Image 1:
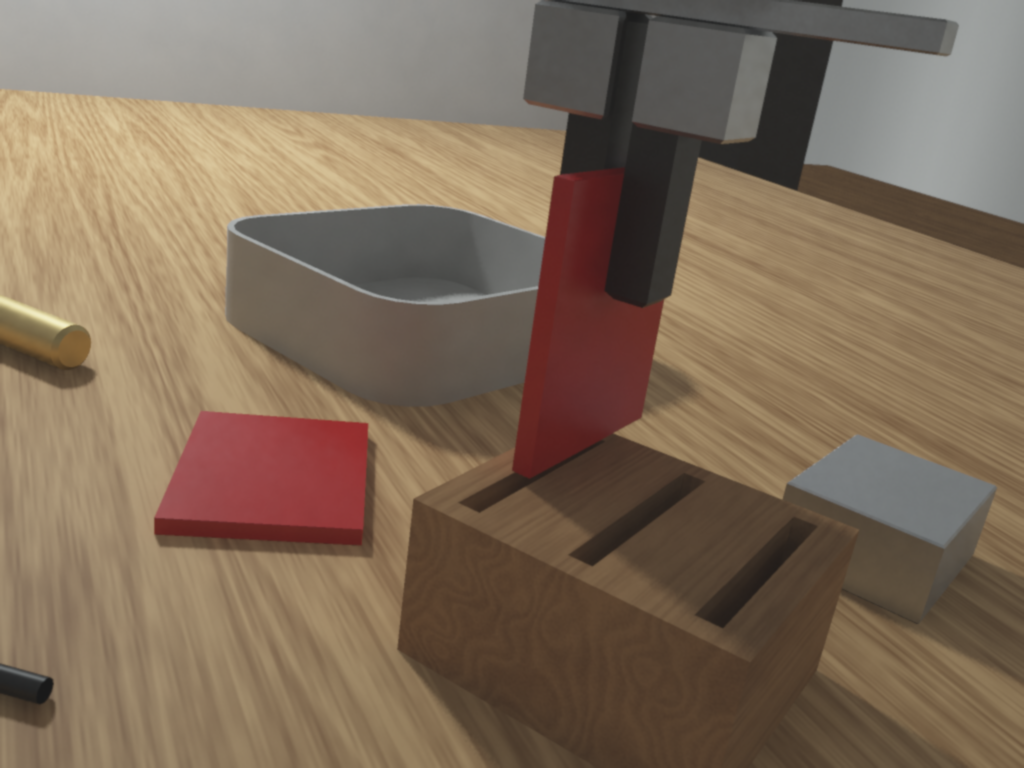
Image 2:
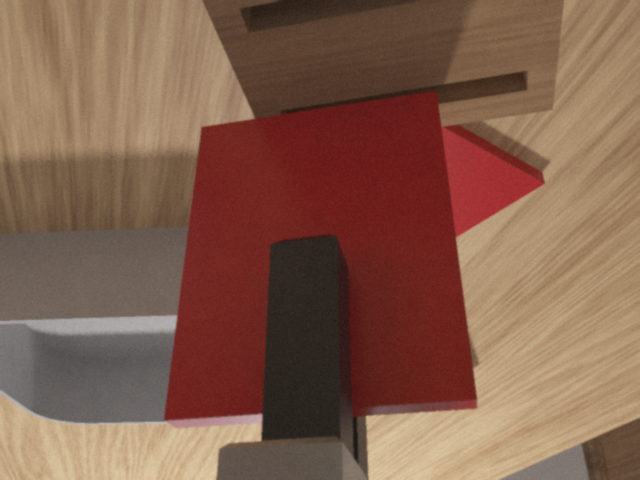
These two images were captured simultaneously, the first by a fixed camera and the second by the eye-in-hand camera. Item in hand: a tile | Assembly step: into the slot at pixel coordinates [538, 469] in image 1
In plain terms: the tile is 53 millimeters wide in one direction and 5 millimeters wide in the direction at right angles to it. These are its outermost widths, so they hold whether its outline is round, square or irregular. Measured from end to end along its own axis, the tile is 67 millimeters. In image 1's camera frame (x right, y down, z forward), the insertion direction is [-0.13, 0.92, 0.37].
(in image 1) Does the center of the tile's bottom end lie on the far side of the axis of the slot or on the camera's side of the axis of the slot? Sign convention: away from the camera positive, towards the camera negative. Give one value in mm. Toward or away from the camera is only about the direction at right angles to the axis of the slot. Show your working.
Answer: Image 1: leading end at (581, 442), slot at (538, 469)
Image 2: leading end at (317, 116), slot at (401, 100)
Let g be the gap along the axis, d the offset away from image 1's camera, and s the offset to the right in image 1
s ≈ 9.3 mm
In image 1 it looks 8.2 mm out along the axis: 0.9 g + 0.44 d - 0.01 s = 8.2
In image 2 it looks -18.7 mm across the axis (right is positive): -0.85 d - 0.52 s = -18.7
Solving: g = 1.2 mm, d = 16.3 mm
Answer: 16.3

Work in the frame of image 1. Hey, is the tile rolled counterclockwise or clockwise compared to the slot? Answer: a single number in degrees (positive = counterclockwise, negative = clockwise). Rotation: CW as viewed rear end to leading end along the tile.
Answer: -1

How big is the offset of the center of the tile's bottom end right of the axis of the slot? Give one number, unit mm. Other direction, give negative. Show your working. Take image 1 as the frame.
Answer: Leading end at (581, 442), slot at (538, 469)
Gap along the axis ≈ 1.3 mm
Pushed straight in, it lands at (580, 447)
Its miss has a component of 38.6 px right
Scale that way ≈ 4.16 px/mm
Offset = 38.6 / 4.16 = 9.3 mm
Answer: 9.3
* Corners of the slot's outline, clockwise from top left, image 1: (457, 502), (586, 433), (605, 441), (479, 513)
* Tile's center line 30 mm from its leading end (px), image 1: (601, 328)
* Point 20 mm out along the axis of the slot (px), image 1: (550, 390)
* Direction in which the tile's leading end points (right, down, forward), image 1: [-0.13, 0.92, 0.37]
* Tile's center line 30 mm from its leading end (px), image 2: (317, 228)
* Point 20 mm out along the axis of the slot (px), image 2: (407, 172)
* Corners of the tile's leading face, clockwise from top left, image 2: (201, 126), (436, 90), (438, 106), (209, 140)
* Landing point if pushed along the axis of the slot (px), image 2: (317, 112)
